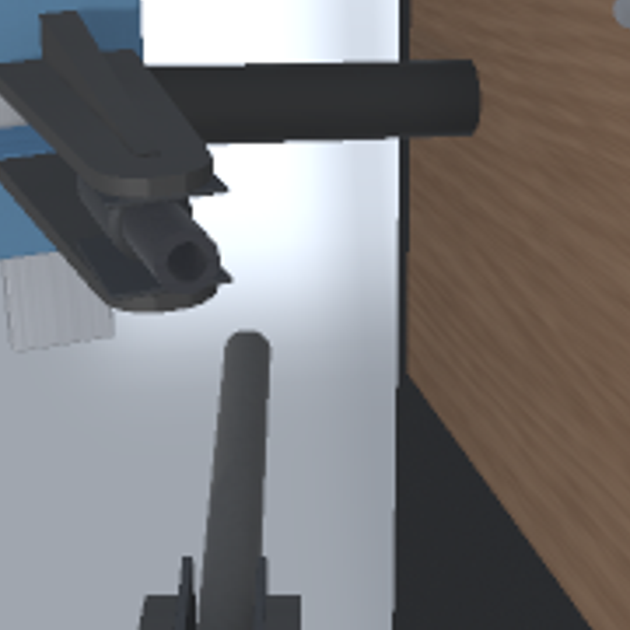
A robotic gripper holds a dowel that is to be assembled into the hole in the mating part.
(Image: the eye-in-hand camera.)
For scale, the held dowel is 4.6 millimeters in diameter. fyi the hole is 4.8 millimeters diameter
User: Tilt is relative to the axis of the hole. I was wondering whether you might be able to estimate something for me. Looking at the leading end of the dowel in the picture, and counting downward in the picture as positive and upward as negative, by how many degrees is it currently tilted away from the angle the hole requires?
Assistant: -5.7°

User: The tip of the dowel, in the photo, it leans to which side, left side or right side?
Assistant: right

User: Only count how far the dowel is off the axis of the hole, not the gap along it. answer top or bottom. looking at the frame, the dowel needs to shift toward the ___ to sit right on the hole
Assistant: top

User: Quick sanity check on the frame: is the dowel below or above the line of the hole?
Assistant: Below

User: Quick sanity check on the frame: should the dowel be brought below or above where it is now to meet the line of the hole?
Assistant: Above
